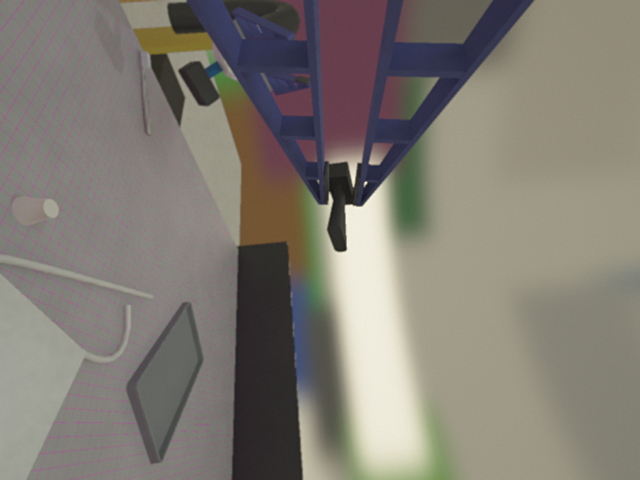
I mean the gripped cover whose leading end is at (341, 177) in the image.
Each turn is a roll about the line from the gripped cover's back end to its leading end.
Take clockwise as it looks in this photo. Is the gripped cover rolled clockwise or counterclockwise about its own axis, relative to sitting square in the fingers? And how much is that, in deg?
Counterclockwise, 13°
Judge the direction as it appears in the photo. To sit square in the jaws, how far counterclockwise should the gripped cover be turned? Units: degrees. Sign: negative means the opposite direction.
-13
